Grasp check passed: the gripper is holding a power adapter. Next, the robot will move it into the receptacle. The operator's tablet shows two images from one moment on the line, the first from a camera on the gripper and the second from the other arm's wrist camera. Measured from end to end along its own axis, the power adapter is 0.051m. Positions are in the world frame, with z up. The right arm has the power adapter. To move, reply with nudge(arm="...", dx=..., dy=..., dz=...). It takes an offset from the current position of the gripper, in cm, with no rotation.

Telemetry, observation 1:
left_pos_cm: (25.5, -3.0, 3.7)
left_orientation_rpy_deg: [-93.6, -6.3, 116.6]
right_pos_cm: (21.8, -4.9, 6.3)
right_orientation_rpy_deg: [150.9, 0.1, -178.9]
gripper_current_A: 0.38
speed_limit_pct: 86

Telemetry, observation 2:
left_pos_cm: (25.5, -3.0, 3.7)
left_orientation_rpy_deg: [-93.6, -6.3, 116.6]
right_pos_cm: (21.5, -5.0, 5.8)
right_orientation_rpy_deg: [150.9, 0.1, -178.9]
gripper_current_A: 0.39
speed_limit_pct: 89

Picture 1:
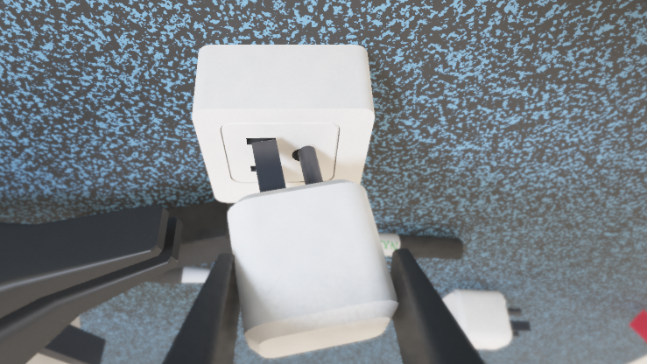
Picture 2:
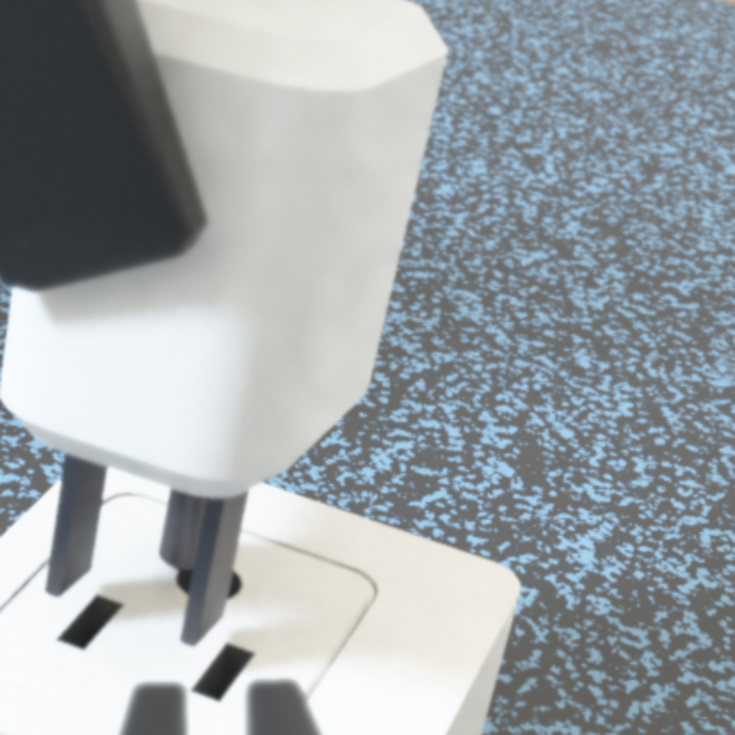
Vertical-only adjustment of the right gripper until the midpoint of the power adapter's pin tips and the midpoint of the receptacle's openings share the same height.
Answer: nudge(arm="right", dx=0.0, dy=0.0, dz=-0.1)

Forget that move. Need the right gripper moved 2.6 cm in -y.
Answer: nudge(arm="right", dx=0.0, dy=-2.6, dz=0.0)

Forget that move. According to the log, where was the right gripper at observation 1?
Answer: (21.8, -4.9, 6.3)
